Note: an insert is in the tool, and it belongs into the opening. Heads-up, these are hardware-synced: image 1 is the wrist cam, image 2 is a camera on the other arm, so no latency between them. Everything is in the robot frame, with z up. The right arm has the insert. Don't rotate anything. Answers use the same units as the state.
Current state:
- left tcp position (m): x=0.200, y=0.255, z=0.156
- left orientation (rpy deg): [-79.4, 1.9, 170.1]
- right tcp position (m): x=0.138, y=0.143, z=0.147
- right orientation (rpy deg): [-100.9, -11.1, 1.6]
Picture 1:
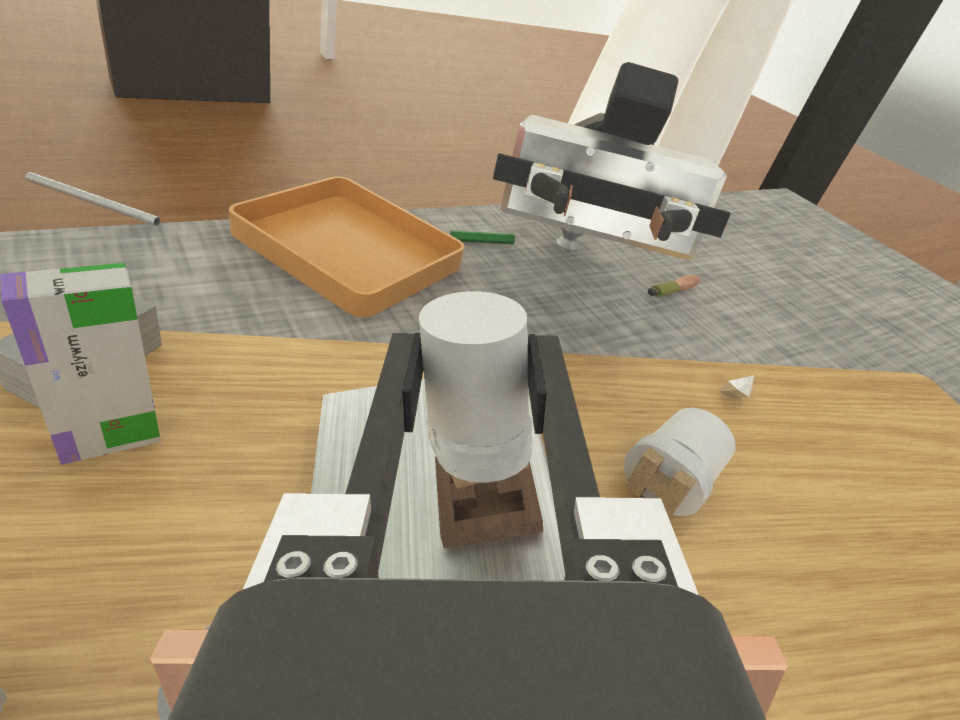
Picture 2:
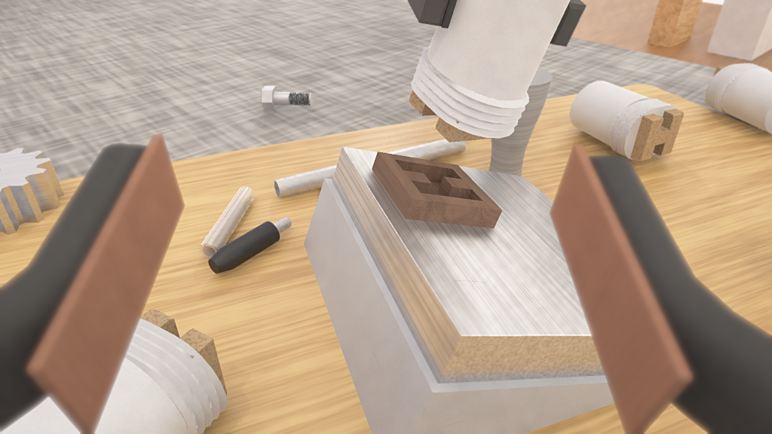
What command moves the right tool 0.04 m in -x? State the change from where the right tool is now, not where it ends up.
x=-0.040, y=0.000, z=0.000
